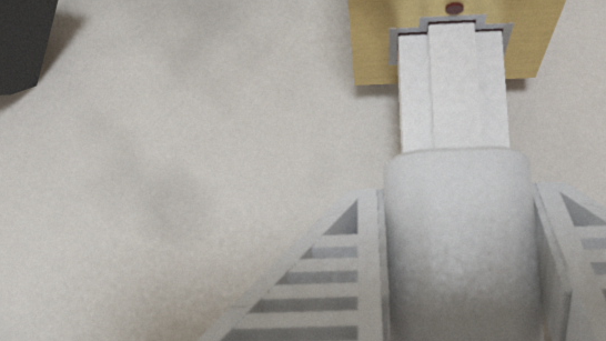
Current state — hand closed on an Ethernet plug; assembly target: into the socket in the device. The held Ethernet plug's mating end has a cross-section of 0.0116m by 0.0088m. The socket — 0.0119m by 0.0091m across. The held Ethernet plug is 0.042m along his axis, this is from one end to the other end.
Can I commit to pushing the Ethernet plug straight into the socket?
Yes. It's lined up and straight, so push it straight in.

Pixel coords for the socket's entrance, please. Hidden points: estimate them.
[448, 44]

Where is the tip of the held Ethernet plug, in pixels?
[447, 46]

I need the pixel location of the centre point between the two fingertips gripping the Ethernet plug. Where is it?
[454, 216]

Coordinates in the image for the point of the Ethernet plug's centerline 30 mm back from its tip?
[461, 297]

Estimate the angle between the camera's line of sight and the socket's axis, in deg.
62.7°

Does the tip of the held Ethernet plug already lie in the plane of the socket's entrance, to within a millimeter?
Yes

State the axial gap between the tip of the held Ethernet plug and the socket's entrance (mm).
0 mm

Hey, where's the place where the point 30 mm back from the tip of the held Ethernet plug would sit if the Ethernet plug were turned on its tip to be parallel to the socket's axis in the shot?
[460, 297]

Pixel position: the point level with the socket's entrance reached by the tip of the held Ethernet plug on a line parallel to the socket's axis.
[447, 44]

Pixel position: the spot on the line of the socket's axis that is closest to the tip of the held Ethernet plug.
[448, 46]
